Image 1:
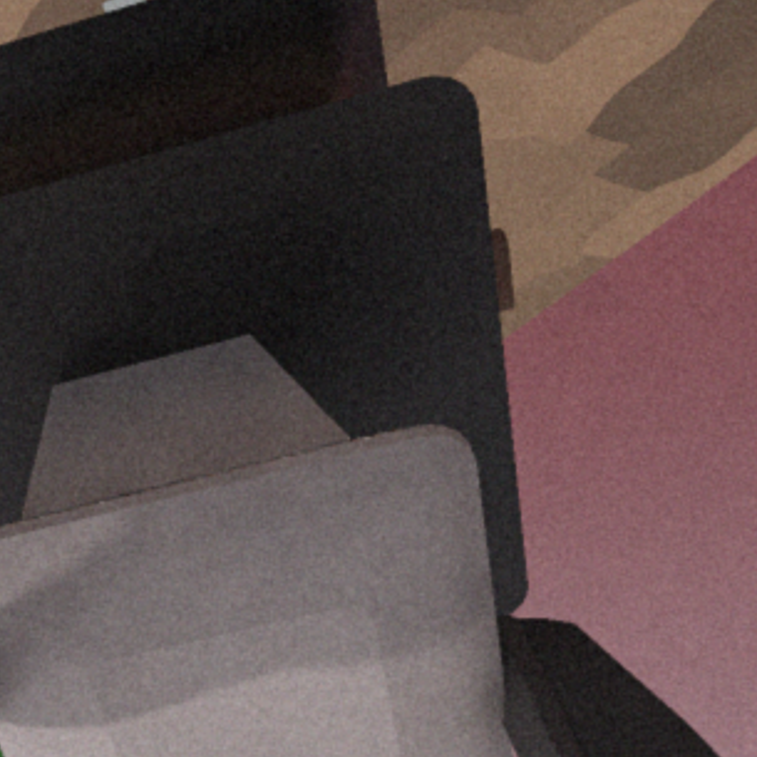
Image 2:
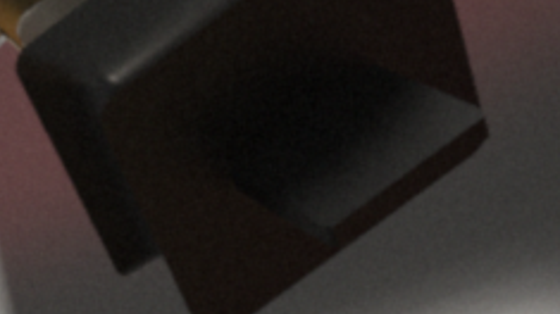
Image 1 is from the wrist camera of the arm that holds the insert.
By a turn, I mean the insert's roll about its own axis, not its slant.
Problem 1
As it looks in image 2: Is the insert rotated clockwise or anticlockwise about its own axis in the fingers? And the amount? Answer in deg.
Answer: Clockwise, 18.3°

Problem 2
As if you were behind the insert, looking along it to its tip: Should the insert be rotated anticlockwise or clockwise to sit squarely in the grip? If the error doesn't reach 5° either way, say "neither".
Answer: Clockwise

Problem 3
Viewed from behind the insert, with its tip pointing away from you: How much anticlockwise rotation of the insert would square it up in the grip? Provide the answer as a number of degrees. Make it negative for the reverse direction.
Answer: -18.3

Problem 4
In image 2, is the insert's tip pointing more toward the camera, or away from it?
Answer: Toward

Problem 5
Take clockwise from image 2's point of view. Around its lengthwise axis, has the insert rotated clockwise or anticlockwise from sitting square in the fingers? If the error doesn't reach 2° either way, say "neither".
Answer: Clockwise
